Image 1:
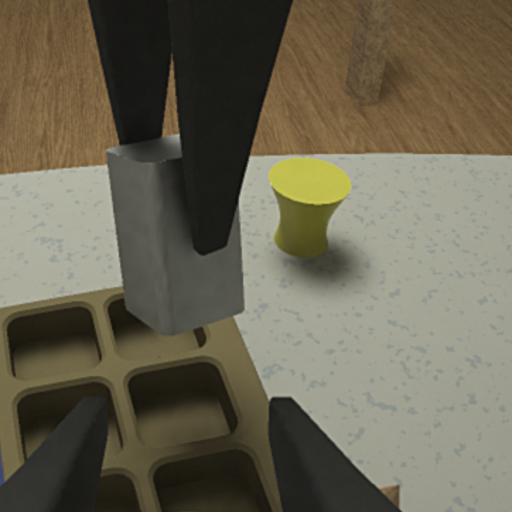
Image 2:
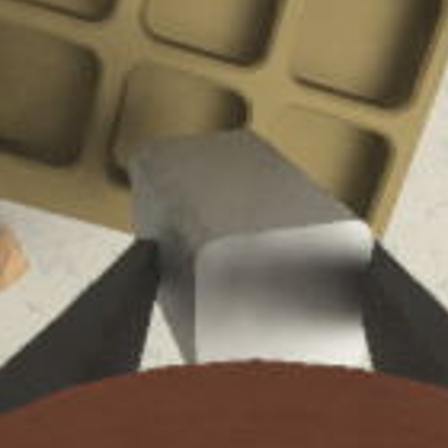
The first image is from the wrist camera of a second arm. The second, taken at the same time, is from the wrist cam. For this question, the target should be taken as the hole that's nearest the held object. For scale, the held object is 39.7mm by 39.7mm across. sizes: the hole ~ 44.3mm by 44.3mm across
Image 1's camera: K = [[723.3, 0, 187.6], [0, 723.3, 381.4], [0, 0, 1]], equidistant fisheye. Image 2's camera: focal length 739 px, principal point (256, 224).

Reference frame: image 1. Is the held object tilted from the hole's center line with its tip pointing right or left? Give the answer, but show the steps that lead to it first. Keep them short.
Tip at (184, 307)
50 mm back along its center line: (173, 193)
If it were straight, that would be at (185, 212)
The difference has a component of 12.9 px left
At about 2.62 px/mm, that's 12.9 / 2.62 = 4.9 mm
Its back end leans asin(4.9 / 50) = 6° that way, so its tip points right
So: right
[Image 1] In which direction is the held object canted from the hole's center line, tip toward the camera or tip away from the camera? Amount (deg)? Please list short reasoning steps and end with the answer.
If it were straight, the held object would be seen about 46° from end-on
It's seen about 65° from end-on
Its back end leans 65 - 46 = 19° away from the camera, so its tip points toward the camera
So: toward, 19°
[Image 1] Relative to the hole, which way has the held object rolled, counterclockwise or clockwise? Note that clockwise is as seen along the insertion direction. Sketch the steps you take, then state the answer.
Across its tip, its midline runs from (142, 321) to (223, 295)
Matched to the hole, that would run from (137, 316) to (229, 299)
So it's rolled about 16° counterclockwise
So: counterclockwise
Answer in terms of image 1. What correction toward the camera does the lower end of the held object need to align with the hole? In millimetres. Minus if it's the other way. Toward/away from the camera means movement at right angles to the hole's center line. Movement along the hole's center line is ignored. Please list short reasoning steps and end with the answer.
Image 1: tip at (184, 307), hole at (181, 400)
Image 2: tip at (198, 198), hole at (174, 139)
Let g be the gap along the axis, d the offset away from image 1's camera, and s the offset to the right in image 1
s ≈ 0.5 mm
In image 1 it looks 38.7 mm out along the axis: 0.62 g + 0.78 d = 38.7
In image 2 it looks 13.8 mm across the axis (right is positive): 1.0 d - 0.08 s = 13.8
Solving: g = 45.0 mm, d = 13.8 mm
So: +13.8
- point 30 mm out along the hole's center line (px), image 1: (182, 356)
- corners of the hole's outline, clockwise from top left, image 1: (124, 373), (215, 356), (242, 428), (144, 449)
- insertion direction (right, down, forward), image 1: [-0.02, 0.64, 0.77]
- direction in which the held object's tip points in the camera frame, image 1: [0.08, 0.86, 0.51]
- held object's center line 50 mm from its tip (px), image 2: (255, 273)
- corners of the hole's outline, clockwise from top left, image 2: (126, 59), (253, 96), (218, 214), (98, 181)
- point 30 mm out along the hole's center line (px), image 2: (164, 160)
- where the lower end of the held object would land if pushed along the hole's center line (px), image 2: (208, 161)
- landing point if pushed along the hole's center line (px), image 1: (183, 376)
